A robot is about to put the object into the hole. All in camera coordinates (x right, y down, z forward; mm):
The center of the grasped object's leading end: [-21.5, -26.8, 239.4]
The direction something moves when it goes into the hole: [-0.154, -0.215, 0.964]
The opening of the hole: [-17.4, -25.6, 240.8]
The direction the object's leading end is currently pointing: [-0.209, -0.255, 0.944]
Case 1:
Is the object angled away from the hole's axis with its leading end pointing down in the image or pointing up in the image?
Up

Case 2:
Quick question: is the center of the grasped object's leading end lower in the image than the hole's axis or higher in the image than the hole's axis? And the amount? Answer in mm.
Higher, 1 mm

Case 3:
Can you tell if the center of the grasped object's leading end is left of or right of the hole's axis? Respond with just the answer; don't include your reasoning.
Left

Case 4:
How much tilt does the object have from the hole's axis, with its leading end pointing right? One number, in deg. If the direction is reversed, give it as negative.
-3
